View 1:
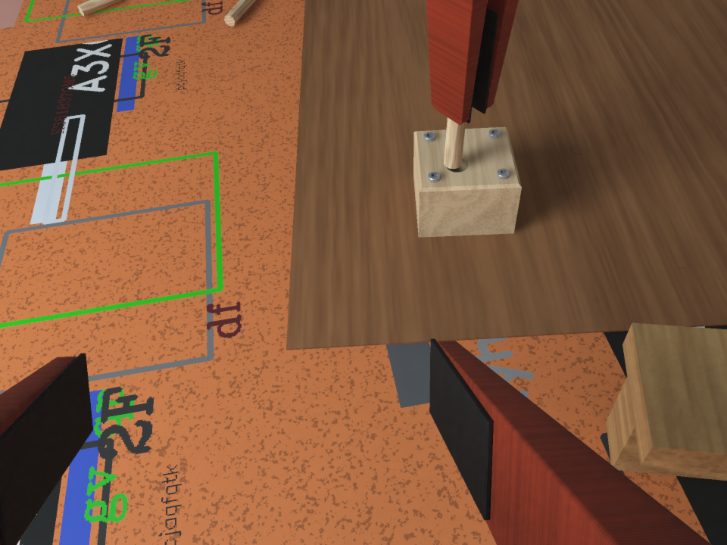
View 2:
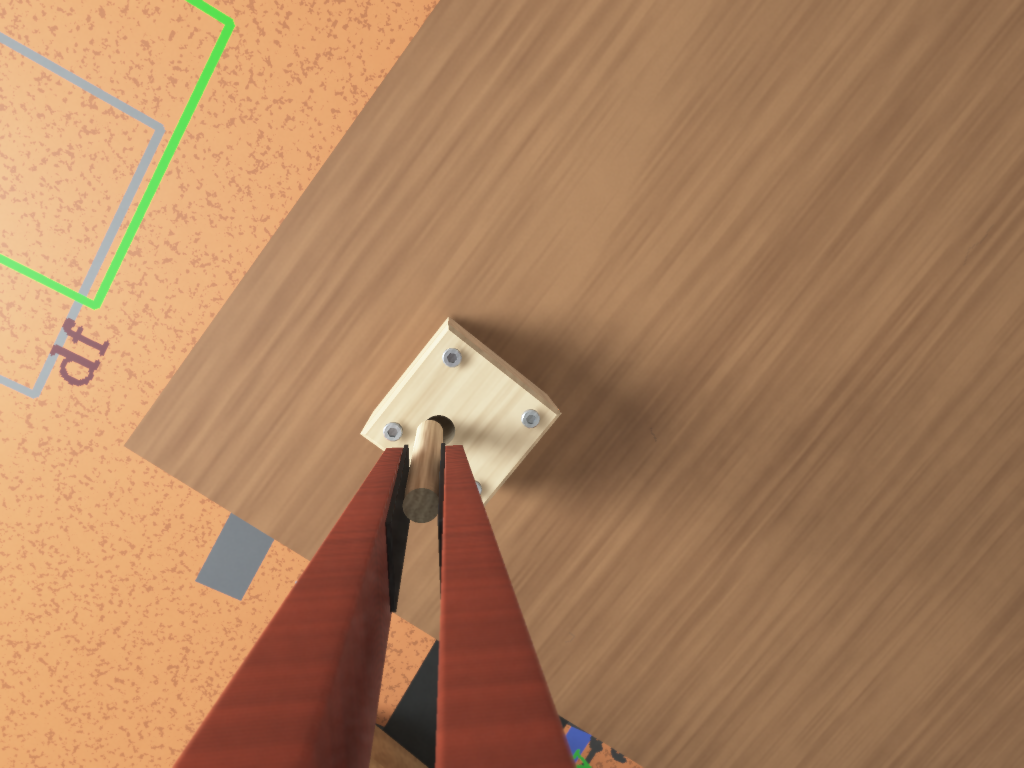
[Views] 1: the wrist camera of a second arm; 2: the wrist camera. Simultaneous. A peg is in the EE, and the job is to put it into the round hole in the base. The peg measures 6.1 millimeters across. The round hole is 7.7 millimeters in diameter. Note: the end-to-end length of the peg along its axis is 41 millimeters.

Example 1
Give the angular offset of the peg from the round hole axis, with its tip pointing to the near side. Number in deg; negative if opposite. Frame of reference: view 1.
-1
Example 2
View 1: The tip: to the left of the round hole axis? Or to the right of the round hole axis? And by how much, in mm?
1 mm left
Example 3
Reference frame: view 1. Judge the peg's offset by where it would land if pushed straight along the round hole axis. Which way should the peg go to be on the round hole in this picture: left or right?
right
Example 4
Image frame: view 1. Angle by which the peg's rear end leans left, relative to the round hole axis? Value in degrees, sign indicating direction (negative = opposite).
-1
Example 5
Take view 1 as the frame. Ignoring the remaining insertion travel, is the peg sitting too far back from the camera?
No.
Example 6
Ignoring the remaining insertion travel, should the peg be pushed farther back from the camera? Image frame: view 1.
Yes.
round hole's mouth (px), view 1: (456, 165)
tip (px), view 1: (452, 163)
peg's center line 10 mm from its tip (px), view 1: (454, 140)
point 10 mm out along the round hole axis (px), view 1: (458, 142)
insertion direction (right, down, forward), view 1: [0.05, 0.65, 0.76]
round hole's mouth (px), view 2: (438, 431)
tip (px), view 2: (429, 432)
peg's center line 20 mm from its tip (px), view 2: (426, 462)
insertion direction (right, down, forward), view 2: [-0.10, -0.18, 0.98]
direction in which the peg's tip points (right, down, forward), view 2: [-0.11, -0.20, 0.97]
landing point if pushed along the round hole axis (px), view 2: (430, 430)
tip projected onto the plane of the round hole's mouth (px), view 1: (452, 167)
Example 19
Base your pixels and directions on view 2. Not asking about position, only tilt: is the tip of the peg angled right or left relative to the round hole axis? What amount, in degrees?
1 degree left
